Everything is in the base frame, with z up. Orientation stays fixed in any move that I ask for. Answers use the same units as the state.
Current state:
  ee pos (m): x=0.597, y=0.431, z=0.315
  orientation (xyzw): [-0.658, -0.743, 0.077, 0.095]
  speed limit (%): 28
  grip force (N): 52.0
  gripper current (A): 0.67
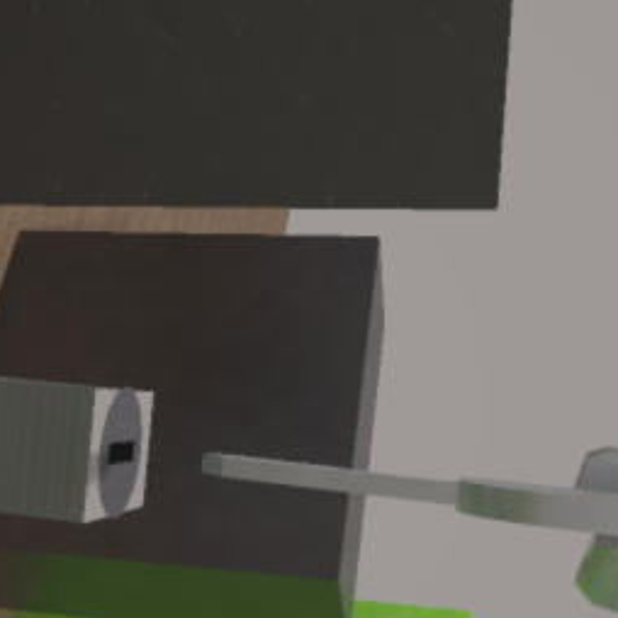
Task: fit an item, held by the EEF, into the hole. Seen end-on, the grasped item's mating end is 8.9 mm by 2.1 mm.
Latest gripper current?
0.67 A
